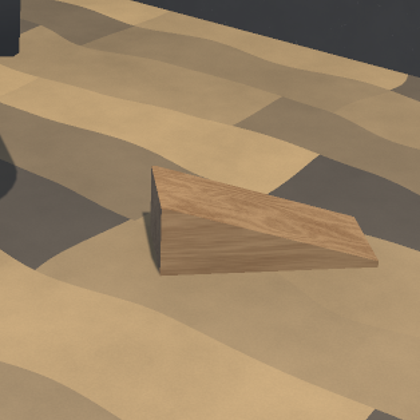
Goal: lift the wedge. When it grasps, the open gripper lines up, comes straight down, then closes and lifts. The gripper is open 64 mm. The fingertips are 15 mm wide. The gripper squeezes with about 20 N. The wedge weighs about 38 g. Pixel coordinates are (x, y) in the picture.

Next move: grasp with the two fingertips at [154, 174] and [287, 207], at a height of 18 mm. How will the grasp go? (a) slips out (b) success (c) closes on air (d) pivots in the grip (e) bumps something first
a
